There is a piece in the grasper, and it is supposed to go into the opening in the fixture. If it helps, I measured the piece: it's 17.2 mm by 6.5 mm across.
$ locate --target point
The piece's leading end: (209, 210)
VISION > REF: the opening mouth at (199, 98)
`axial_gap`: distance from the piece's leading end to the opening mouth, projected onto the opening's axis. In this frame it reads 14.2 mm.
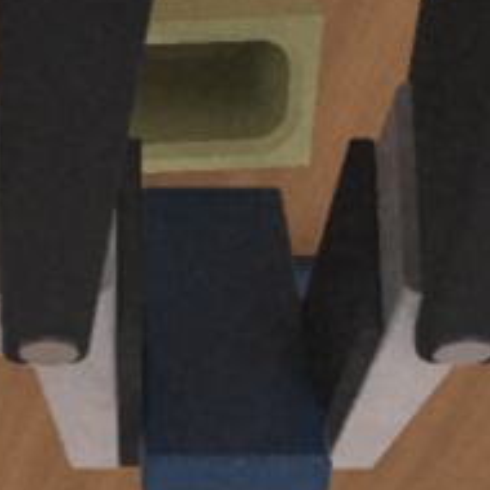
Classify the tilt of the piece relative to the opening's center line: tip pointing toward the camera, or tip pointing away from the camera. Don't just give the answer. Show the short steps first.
Tip at (209, 210)
50 mm back along its center line: (233, 457)
If it were straight, that would be at (288, 458)
The difference has a component of 17.5 px toward the camera
At about 8.31 px/mm, that's 17.5 / 8.31 = 2.1 mm
Its back end leans asin(2.1 / 50) = 2° that way, so its tip points away from the camera
Final answer: Away
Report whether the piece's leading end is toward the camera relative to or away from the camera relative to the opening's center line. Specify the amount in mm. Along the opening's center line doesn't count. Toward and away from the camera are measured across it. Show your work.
Tip at (209, 210), opening at (199, 98)
Gap along the axis ≈ 14.2 mm
Pushed straight in, it lands at (193, 158)
Its miss has a component of 54.3 px away from the camera
Scale that way ≈ 7.46 px/mm
Offset = 54.3 / 7.46 = 7.3 mm
Final answer: Away, 7.3 mm
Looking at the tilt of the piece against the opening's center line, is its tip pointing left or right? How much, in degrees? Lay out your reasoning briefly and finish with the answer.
Tip at (209, 210)
50 mm back along its center line: (233, 457)
If it were straight, that would be at (288, 458)
The difference has a component of 51.5 px left
At about 10.74 px/mm, that's 51.5 / 10.74 = 4.8 mm
Its back end leans asin(4.8 / 50) = 6° that way, so its tip points right
Final answer: Right, 6°
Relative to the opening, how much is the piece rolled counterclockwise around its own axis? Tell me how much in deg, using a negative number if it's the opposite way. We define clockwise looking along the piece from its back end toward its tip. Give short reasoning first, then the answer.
Across its tip, its midline runs from (144, 210) to (275, 210)
Matched to the opening, that would run from (144, 210) to (275, 210)
So it's rolled about 0°
Final answer: 0
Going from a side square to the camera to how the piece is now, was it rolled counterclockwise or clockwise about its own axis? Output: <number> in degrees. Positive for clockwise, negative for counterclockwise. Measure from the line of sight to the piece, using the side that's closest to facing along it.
7
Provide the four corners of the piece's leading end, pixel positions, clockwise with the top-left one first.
(144, 189), (276, 189), (273, 230), (143, 230)
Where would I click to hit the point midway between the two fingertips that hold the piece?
(220, 388)
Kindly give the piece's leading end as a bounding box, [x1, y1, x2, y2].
[143, 189, 276, 230]
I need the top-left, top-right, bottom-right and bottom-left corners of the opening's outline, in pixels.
(106, 50), (295, 43), (287, 142), (107, 150)
